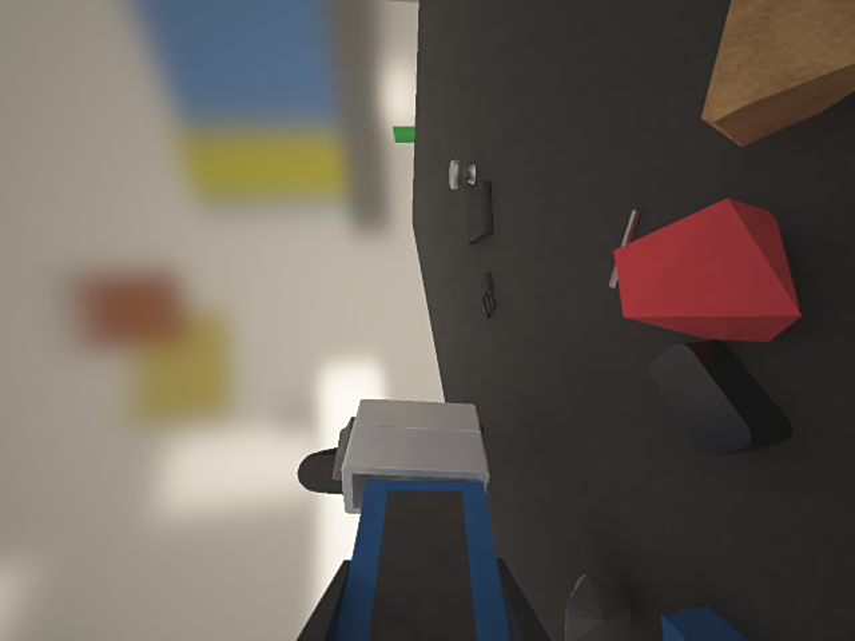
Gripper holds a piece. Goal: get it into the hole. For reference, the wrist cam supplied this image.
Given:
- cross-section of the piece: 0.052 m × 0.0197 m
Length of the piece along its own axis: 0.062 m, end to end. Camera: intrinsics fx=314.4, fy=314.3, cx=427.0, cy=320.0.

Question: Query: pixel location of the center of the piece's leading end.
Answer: (424, 494)
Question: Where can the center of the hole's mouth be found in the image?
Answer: (414, 494)
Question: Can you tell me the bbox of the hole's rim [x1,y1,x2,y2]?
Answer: [351, 473, 479, 513]
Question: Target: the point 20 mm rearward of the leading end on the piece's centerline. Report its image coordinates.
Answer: (424, 540)
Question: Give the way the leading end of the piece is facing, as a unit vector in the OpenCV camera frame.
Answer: [0.00, -0.45, 0.89]
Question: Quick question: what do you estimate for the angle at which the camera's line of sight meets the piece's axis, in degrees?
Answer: 56 degrees
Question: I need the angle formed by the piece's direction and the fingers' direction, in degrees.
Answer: 27 degrees
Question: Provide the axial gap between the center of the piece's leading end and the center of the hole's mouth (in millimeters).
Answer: 1.4 mm
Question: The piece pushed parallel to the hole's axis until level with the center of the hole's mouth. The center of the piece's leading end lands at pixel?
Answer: (424, 491)
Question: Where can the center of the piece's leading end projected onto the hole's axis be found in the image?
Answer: (414, 497)
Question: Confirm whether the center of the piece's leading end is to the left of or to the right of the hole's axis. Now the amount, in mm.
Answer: right, 4.7 mm
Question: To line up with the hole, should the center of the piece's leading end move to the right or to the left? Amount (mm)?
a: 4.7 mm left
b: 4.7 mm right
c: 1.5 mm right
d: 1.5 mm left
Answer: a
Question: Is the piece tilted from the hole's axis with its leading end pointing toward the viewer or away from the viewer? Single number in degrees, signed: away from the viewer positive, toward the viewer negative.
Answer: 0
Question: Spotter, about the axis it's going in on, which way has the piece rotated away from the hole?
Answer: Counterclockwise
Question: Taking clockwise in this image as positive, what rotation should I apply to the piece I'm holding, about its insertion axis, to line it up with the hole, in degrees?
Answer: +4°
